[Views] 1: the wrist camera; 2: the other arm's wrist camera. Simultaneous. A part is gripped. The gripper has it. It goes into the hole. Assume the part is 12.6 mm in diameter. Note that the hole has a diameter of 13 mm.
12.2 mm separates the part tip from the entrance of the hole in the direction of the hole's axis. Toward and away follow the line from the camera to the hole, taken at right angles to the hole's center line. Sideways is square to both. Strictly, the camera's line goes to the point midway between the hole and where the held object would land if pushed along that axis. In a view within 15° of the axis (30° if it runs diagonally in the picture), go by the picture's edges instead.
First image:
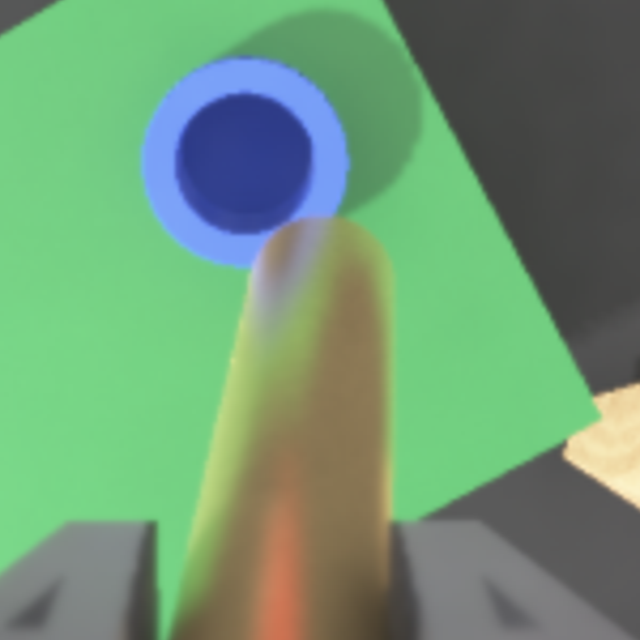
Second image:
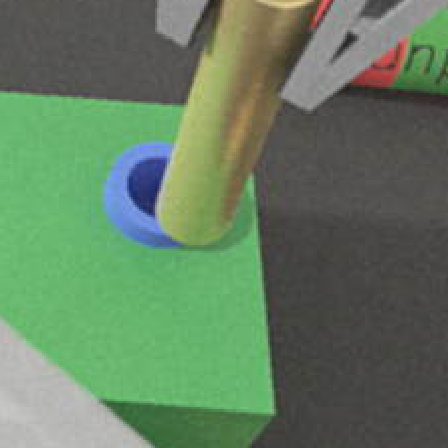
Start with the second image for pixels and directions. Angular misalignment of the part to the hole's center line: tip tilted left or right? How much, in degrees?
4 degrees right
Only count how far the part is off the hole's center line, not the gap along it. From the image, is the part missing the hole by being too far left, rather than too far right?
No
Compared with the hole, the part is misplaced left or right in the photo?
Right
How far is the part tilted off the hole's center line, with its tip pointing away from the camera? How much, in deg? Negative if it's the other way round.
9
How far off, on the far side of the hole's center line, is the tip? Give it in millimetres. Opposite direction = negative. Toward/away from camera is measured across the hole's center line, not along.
-9.4
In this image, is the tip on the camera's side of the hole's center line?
yes
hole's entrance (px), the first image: x=244, y=164
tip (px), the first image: x=322, y=284
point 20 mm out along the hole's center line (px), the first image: x=241, y=190
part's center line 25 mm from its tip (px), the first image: x=309, y=393
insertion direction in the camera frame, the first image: [0.00, -0.29, 0.96]
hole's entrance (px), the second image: x=163, y=188
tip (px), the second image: x=194, y=211
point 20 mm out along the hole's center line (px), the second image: x=193, y=129
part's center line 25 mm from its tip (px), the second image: x=216, y=149
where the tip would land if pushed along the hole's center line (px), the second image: x=175, y=244
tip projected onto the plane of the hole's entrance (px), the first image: x=319, y=262
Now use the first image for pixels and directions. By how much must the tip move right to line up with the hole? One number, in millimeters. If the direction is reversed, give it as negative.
-6.9
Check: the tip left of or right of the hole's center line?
right
